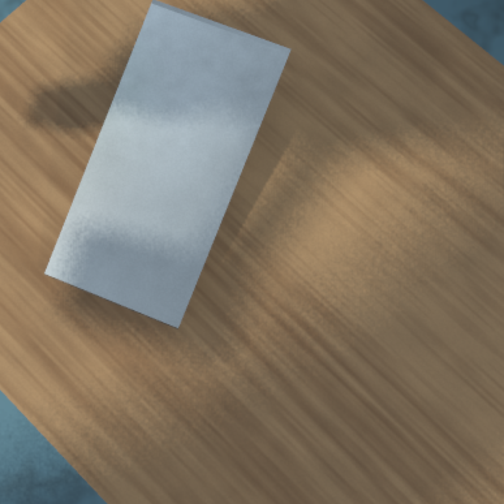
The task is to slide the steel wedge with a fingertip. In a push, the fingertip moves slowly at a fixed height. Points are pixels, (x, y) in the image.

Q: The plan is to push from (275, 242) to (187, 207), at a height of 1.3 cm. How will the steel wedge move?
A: It slides, and turns clockwise by about 20° (seen from above).

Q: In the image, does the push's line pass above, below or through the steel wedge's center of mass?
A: Below it

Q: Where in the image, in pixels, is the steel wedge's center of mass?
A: (177, 135)
